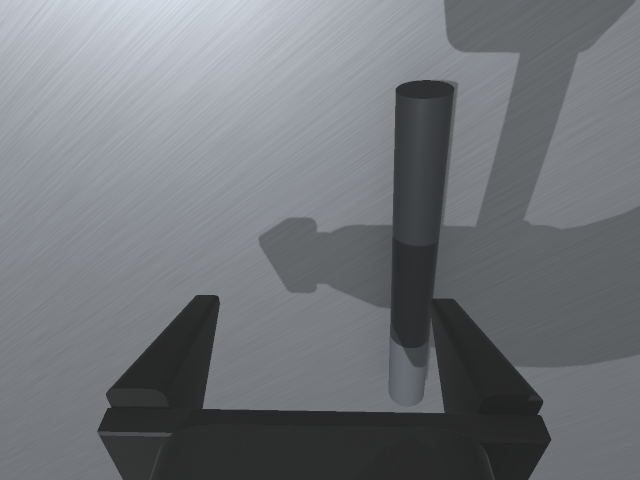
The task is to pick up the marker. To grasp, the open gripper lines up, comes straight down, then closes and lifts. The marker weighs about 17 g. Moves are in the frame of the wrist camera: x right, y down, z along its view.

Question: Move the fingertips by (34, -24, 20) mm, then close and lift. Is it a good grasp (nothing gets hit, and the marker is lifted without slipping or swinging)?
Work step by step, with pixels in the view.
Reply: Open fingertips: (331, 221) and (514, 223)
Their height above the table: 8 mm
Way in: clear.
The fingers overlap it by 8 mm from their tips.
Width at the pads: 15 mm
Once gripped, the pads press on it head-on.
Weight: about 17 g
Center of mass: (413, 278), 25 mm horizontally from the middle of where it's gripped
The pads can hold that.
Answer: Yes.
